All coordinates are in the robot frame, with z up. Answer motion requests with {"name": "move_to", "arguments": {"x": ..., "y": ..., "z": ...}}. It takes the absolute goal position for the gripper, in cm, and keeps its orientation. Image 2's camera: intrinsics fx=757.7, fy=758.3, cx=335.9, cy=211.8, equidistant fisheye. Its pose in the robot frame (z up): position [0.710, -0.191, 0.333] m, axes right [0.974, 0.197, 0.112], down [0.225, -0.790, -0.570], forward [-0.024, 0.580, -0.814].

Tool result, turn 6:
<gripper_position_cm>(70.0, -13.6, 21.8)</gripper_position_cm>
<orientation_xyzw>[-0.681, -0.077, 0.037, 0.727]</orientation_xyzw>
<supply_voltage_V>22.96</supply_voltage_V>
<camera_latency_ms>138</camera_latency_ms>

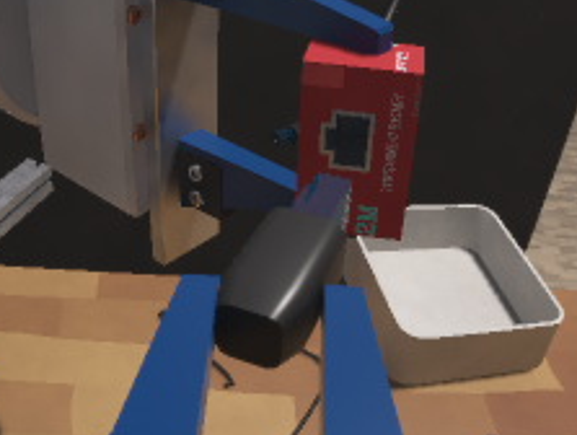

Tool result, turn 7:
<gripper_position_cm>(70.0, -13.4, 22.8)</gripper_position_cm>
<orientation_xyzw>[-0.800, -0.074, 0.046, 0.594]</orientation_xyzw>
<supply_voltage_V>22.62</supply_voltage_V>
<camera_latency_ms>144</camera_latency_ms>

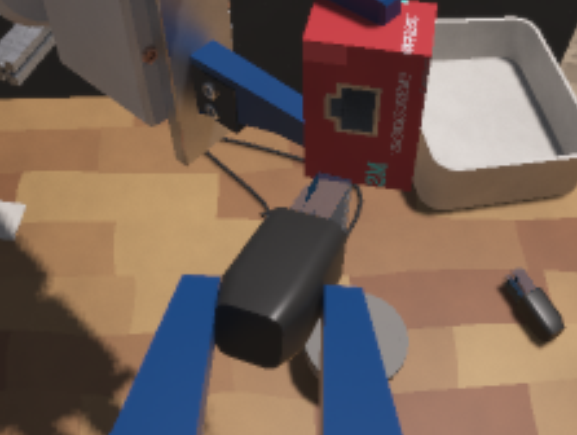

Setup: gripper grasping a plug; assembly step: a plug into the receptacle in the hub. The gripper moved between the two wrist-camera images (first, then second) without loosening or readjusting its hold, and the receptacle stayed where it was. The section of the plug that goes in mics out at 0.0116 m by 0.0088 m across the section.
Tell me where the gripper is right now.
(70.0, -13.4, 22.8)
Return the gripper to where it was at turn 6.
{"name": "move_to", "arguments": {"x": 70.0, "y": -13.6, "z": 21.8}}
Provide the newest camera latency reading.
144 ms
